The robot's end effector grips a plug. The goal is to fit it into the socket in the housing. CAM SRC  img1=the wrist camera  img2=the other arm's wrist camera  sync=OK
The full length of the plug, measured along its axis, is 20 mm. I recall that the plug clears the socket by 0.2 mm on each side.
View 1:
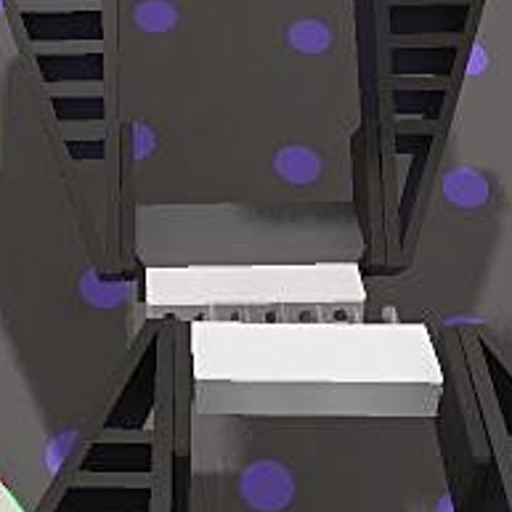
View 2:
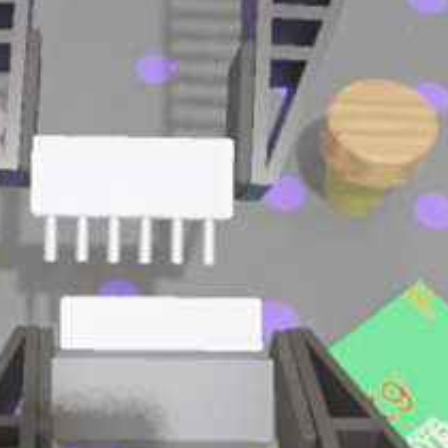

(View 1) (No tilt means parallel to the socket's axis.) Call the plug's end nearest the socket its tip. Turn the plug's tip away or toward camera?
toward
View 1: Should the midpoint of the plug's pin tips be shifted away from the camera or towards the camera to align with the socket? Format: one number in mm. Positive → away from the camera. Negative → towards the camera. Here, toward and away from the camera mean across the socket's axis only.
5
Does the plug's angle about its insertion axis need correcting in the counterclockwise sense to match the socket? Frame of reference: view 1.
Yes.
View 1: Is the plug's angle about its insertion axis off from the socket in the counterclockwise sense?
No.
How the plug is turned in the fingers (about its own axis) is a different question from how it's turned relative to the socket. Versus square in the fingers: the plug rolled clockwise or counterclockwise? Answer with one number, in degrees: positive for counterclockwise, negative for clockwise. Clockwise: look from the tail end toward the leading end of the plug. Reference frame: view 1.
-1
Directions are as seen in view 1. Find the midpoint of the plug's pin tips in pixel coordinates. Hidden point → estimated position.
(299, 310)
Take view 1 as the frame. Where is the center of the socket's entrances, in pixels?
(255, 318)
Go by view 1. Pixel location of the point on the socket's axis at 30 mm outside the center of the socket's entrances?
(278, 473)
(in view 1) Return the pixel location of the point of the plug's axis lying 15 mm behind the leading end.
(312, 375)
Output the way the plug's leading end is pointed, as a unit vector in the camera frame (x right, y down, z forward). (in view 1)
[0.00, -0.51, 0.86]
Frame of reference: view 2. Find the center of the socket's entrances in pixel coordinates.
(158, 299)
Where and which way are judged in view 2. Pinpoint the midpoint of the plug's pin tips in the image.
(129, 262)
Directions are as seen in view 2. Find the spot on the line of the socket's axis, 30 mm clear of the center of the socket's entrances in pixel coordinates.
(157, 126)
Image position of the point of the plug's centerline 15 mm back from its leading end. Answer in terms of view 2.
(131, 169)
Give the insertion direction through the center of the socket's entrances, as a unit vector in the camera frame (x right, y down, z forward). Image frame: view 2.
[-0.01, 0.99, -0.15]
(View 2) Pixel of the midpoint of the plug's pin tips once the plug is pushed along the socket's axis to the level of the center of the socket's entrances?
(129, 295)
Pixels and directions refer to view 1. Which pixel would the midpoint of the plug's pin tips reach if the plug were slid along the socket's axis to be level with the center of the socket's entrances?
(294, 285)
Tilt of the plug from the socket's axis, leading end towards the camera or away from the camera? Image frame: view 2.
away
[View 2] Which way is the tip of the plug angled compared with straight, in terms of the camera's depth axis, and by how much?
Away from the camera, 6°
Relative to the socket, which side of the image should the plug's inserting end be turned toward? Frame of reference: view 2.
Right
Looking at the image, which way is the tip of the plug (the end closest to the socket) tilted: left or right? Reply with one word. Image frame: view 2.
left
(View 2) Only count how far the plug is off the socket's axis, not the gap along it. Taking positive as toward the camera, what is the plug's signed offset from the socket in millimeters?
+7 mm
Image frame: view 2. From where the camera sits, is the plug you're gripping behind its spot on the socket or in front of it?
In front
